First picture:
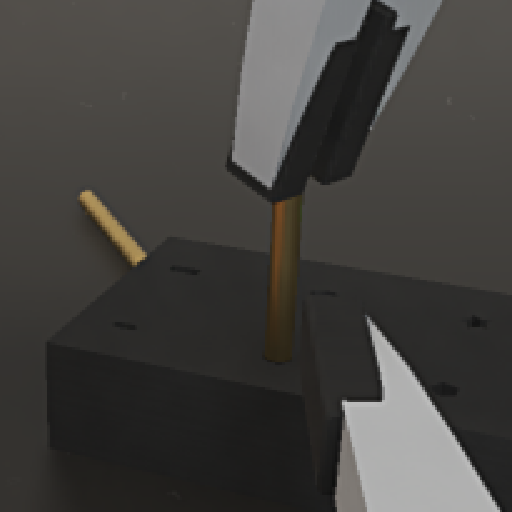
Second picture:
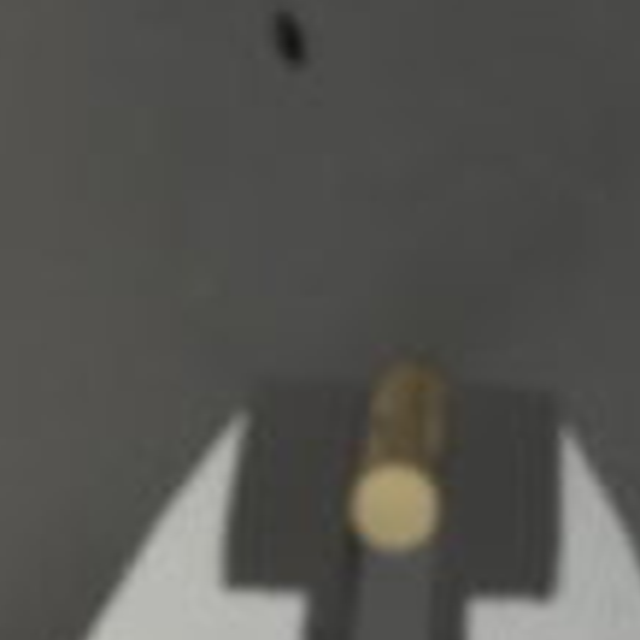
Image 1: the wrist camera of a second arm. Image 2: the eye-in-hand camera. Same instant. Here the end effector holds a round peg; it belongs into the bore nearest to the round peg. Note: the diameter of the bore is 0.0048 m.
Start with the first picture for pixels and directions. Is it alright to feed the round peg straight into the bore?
Yes. It's lined up and straight, so slide it straight in.
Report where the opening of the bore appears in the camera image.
[277, 356]
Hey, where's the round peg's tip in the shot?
[278, 355]
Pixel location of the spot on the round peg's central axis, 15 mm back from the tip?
[283, 270]
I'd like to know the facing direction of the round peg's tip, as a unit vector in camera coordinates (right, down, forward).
[-0.02, 0.90, 0.44]
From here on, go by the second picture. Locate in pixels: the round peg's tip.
[414, 390]
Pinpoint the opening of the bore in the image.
[415, 389]
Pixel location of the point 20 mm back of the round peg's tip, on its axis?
[407, 432]
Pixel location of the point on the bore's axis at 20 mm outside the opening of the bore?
[408, 431]
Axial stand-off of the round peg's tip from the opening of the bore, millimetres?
0 mm
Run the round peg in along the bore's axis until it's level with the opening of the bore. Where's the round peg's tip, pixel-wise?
[414, 390]
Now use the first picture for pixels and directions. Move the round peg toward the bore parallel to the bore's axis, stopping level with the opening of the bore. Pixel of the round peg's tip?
[278, 356]
